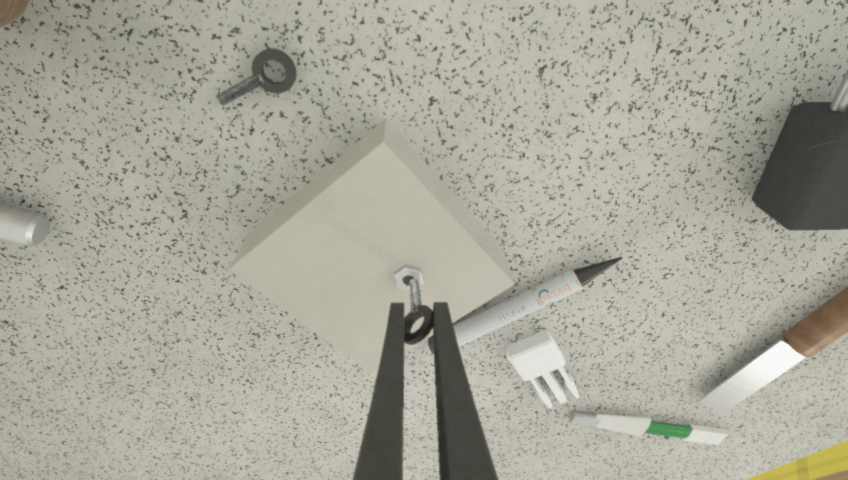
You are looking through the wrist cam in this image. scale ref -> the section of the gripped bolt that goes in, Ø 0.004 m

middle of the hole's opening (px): x=408, y=280
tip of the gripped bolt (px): x=415, y=282
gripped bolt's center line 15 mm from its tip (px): x=416, y=311
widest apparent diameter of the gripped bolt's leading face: 11 px
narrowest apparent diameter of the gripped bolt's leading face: 9 px
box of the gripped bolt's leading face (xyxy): [409, 277, 420, 286]
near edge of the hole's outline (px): x=408, y=275
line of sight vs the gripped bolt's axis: 39 degrees
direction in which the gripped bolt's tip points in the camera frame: [-0.06, -0.57, 0.82]
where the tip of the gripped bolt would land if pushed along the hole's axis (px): x=415, y=276
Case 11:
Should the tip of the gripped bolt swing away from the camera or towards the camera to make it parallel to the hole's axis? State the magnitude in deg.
1 degree away
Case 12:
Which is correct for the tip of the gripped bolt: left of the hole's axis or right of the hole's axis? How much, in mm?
2 mm right
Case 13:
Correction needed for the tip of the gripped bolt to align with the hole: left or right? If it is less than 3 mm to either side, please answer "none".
none
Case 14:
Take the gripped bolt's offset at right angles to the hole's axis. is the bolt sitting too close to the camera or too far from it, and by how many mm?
too close to the camera, 2 mm
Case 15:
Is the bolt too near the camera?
Yes
